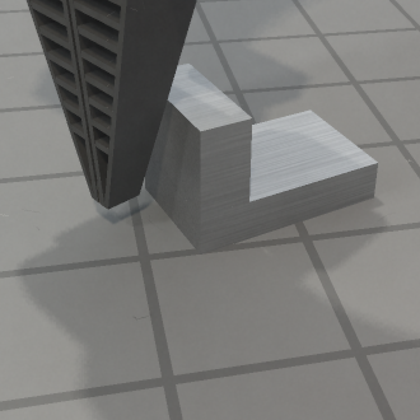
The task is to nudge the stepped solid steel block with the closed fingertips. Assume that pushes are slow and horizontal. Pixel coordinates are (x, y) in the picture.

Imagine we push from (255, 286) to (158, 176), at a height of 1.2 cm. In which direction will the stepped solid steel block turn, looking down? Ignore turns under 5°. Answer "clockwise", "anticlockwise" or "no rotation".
clockwise
